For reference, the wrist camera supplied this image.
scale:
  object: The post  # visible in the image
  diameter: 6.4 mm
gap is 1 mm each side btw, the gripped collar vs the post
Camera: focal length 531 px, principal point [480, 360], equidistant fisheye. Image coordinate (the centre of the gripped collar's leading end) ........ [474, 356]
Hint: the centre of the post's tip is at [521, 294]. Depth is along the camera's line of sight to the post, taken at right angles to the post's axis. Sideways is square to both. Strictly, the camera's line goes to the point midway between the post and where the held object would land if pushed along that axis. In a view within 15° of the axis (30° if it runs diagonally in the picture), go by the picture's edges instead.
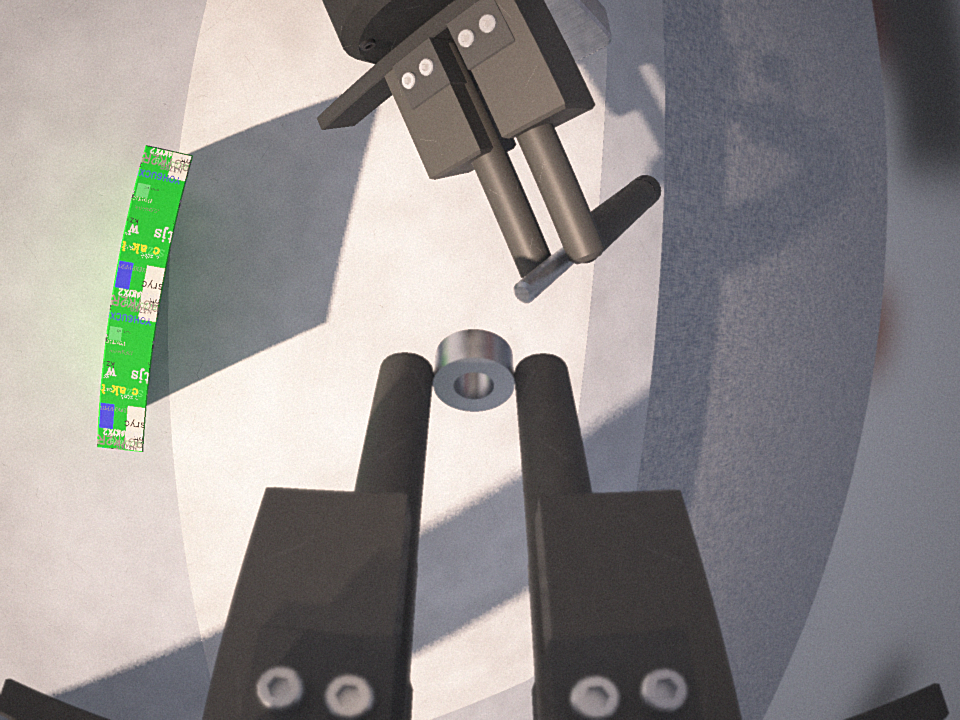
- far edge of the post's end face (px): [517, 298]
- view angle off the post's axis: 38 degrees
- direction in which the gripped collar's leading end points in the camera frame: [0.00, -0.71, 0.70]
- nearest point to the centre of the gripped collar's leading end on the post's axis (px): [455, 350]
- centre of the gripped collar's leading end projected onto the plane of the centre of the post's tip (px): [538, 298]
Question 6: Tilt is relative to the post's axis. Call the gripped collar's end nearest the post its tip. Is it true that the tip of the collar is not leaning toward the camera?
Yes
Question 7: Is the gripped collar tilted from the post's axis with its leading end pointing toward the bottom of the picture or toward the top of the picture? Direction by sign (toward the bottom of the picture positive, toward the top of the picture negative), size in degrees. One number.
-31
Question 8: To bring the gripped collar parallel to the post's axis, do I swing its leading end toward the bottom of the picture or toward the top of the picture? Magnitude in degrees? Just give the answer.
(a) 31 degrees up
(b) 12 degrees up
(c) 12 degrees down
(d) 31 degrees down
d
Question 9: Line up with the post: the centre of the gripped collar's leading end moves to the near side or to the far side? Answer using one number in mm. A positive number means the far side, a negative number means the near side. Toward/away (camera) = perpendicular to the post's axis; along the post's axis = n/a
3
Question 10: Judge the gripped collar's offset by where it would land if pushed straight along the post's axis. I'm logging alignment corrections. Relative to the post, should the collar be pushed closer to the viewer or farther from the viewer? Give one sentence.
It should be pushed farther from the viewer.
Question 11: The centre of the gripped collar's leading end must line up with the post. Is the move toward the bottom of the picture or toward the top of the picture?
up
